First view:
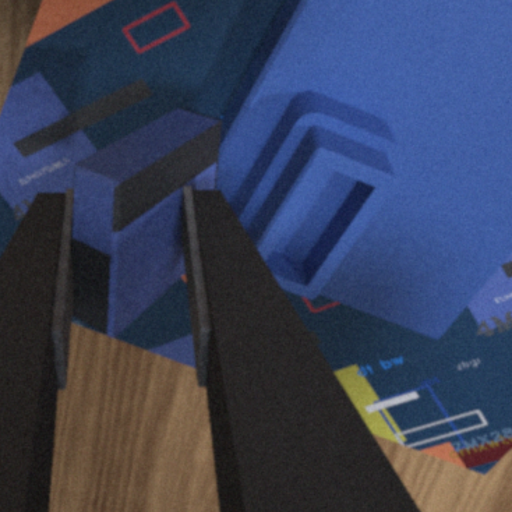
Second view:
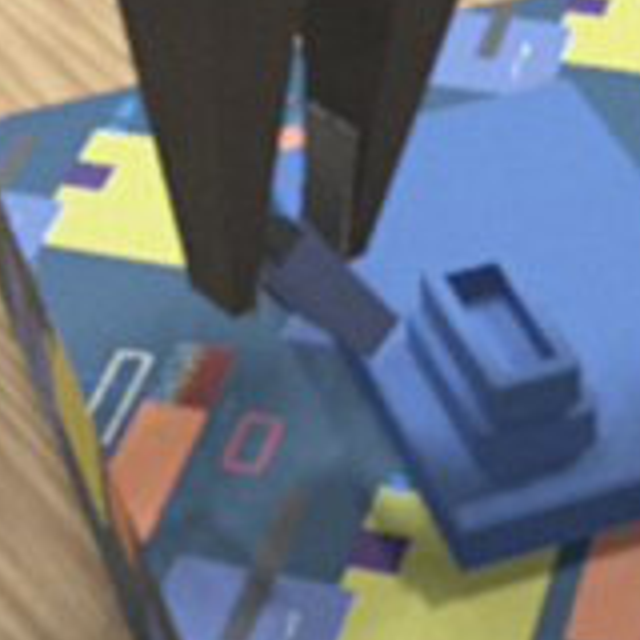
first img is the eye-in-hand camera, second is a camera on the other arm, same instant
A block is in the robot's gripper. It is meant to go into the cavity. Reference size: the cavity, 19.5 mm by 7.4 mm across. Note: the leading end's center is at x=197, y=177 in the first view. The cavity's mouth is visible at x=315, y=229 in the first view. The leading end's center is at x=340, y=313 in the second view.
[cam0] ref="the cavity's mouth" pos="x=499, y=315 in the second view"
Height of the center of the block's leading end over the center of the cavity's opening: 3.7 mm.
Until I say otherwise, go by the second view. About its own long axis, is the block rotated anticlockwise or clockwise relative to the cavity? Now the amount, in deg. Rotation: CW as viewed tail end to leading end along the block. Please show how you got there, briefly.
Across its leading end, its midline runs from x=327, y=330 to x=353, y=296
Matched to the cavity, that would run from x=323, y=326 to x=357, y=300
So it's rolled about 22° anticlockwise
Answer: 22 degrees anticlockwise

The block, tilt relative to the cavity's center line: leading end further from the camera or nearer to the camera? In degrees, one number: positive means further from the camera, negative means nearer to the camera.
15

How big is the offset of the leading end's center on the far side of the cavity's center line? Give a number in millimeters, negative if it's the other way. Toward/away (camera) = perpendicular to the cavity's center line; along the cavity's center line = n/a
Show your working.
The second view: leading end at x=340, y=313, cavity at x=499, y=315
The first view: leading end at x=197, y=177, cavity at x=315, y=229
Let g be the gap along the axis, d the offset away from the second view's camera, and s the offset to the right in the second view
s ≈ -19.3 mm
In the second view it looks 0.0 mm out along the axis: 0.76 g + 0.65 d + 0.03 s = 0.0
In the first view it looks -8.4 mm out along the axis: 0.66 g - 0.4 d + 0.64 s = -8.4
Solving: g = 3.8 mm, d = -3.6 mm
Answer: -3.6

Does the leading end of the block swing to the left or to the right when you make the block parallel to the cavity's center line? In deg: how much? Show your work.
Leading end at x=340, y=313
10 mm back along its center line: x=297, y=271
If it were straight, that would be at x=337, y=249
The difference has a component of 40.2 px to the left
At about 8.44 px/mm, that's 40.2 / 8.44 = 4.8 mm
Its tail end leans asin(4.8 / 10) = 29° that way, so its leading end points to the right
Answer: 29 degrees left
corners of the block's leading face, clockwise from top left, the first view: x=184, y=110, x=219, y=121, x=209, y=243, x=176, y=230
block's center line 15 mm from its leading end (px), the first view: x=129, y=226
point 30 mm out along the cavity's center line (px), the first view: x=360, y=435
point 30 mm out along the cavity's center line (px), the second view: x=499, y=116
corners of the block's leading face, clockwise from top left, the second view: x=309, y=271, x=398, y=322, x=373, y=357, x=284, y=305
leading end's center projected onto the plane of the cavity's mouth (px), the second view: x=341, y=337
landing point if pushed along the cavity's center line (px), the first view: x=197, y=160

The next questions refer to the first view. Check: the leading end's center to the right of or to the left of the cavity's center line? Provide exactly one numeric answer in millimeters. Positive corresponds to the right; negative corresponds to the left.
-14.9

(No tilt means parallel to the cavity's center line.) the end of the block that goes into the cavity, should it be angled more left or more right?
left

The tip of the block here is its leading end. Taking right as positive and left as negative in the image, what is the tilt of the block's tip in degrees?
28°
